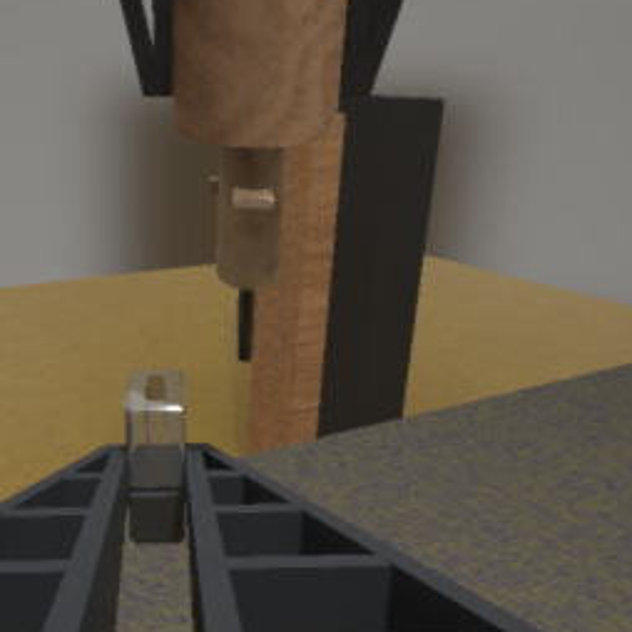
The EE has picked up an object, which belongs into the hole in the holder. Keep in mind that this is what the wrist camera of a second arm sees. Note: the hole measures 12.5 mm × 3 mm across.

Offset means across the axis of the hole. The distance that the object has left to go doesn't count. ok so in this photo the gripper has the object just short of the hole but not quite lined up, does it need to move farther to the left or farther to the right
farther to the left

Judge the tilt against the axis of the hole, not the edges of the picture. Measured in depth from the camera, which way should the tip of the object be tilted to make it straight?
Toward the camera

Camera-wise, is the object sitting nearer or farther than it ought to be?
nearer

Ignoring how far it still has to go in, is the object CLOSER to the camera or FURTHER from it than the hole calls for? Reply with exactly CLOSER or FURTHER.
CLOSER

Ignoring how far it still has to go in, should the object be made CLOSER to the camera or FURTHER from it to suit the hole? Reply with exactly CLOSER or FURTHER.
FURTHER
